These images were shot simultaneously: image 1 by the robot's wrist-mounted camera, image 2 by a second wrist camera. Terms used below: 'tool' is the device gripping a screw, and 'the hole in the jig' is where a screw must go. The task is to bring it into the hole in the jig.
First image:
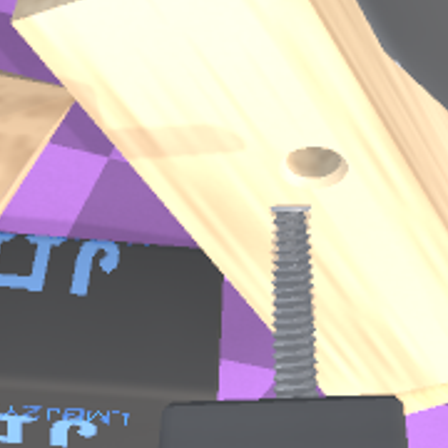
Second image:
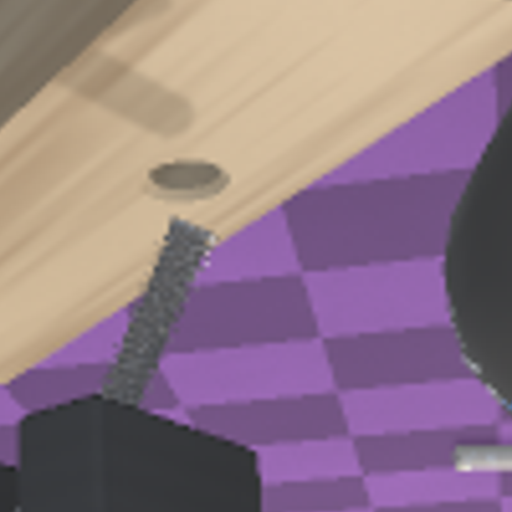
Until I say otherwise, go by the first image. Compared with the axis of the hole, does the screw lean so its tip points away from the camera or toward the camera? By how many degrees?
32° toward
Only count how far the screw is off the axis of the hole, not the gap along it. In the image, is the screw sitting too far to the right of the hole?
No
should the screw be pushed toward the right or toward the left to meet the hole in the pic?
toward the right
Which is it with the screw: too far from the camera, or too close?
Too close to the camera, 2.2 mm.
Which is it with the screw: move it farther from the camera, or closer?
Move it farther from the camera, 2.2 mm.
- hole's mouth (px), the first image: (313, 168)
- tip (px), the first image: (290, 205)
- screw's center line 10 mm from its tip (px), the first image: (294, 337)
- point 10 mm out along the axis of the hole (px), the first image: (317, 275)
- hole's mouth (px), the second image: (184, 182)
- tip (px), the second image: (194, 226)
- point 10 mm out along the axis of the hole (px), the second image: (190, 309)
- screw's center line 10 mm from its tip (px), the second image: (138, 356)
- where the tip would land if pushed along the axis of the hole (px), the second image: (191, 162)
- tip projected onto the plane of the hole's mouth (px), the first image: (289, 155)
